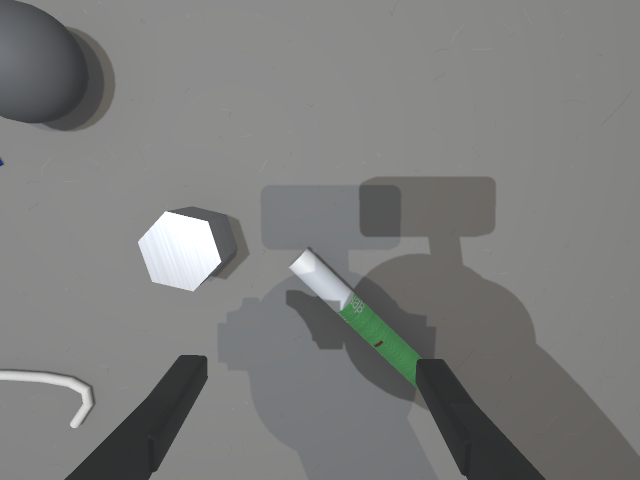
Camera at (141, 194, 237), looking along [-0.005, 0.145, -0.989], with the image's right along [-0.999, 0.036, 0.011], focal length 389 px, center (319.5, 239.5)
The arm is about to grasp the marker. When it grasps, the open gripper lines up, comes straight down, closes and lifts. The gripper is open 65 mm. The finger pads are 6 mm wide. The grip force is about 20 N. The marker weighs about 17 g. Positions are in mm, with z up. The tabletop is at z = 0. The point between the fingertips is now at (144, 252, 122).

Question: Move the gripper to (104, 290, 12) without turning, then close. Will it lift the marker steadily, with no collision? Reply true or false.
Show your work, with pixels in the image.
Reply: Open fingertips: (329, 338) and (435, 340)
Their height above the table: 12 mm
Way in: clear.
The fingers overlap it by 4 mm from their tips.
They meet a corner or a slope.
That's too steep for friction to hold.
Answer: false

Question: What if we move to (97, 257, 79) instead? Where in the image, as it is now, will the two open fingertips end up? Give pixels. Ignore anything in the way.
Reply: (349, 327) and (501, 330)

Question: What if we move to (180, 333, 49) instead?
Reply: (189, 449) and (312, 450)

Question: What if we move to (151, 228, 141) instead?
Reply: (154, 315) and (407, 320)

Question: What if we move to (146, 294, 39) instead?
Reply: (253, 369) and (373, 371)
